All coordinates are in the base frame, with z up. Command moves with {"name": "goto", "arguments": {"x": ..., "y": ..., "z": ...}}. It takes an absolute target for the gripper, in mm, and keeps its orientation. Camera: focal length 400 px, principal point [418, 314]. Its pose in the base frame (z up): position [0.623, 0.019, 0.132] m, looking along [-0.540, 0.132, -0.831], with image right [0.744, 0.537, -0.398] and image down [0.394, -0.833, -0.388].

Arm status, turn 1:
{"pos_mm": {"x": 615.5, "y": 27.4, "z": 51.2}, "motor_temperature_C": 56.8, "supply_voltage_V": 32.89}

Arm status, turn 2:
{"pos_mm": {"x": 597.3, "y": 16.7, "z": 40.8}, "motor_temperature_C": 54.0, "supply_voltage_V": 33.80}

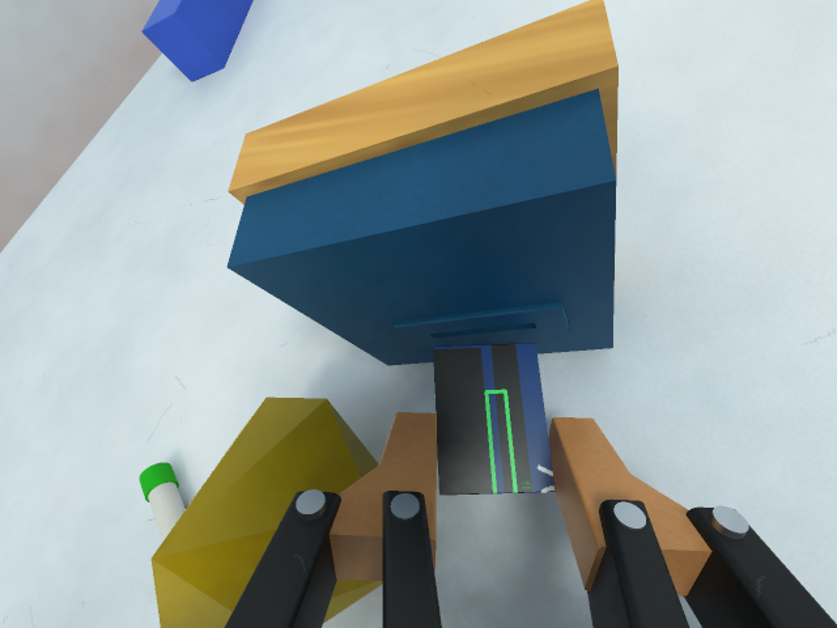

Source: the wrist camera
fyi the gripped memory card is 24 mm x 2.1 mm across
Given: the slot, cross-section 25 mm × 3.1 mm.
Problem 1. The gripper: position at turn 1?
{"x": 615.5, "y": 27.4, "z": 51.2}

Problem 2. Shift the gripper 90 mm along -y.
{"name": "goto", "arguments": {"x": 597.3, "y": -73.3, "z": 40.8}}

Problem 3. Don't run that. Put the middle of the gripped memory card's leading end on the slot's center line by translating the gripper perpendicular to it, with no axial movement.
{"name": "goto", "arguments": {"x": 597.3, "y": 16.7, "z": 43.1}}
